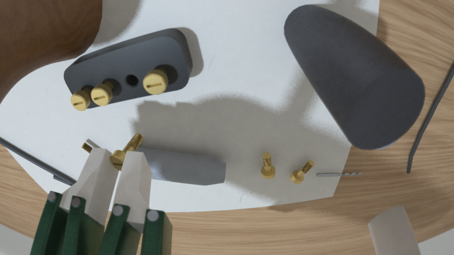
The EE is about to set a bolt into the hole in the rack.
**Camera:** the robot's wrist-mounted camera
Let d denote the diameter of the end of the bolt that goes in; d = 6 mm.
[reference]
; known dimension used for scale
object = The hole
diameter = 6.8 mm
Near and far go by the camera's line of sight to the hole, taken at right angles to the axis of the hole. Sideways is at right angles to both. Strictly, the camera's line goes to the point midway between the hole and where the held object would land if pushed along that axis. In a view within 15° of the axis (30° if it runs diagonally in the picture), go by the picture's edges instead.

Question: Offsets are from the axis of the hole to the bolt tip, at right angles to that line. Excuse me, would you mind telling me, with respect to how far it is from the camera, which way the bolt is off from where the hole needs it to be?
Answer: Too far from the camera
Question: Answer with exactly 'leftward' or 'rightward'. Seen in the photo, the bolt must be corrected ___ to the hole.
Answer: leftward
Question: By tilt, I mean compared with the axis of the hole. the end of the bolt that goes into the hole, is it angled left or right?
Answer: right
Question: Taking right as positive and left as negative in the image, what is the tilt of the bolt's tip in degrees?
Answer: 13°
